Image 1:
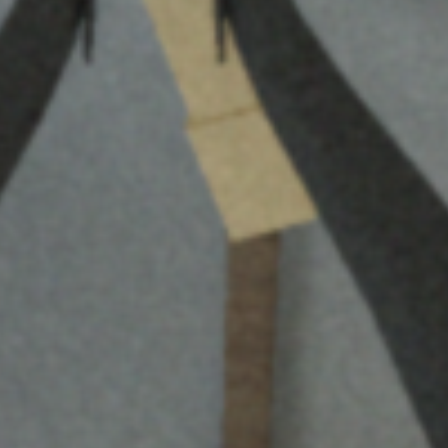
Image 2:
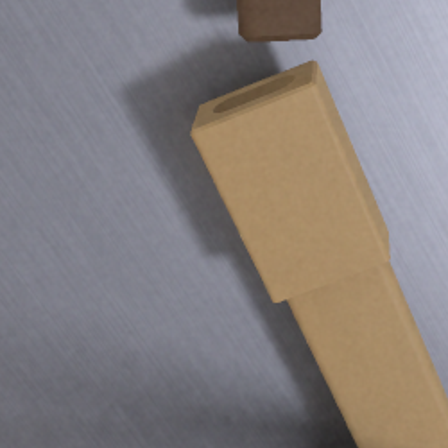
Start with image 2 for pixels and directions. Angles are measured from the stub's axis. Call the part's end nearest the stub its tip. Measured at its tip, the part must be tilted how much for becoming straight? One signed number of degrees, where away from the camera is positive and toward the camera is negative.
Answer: +5°

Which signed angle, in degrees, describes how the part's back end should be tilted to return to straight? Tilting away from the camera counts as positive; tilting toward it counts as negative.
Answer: -5°

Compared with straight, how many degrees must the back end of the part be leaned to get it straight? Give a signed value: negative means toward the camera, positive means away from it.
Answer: -5°

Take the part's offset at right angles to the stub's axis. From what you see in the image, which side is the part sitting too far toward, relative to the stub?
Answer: The left

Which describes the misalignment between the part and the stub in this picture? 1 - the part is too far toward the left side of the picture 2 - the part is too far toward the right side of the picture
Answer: 1

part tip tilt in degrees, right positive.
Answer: -20

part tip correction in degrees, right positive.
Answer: 20

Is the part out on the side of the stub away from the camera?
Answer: No

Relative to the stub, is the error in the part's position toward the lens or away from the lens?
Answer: Toward the lens
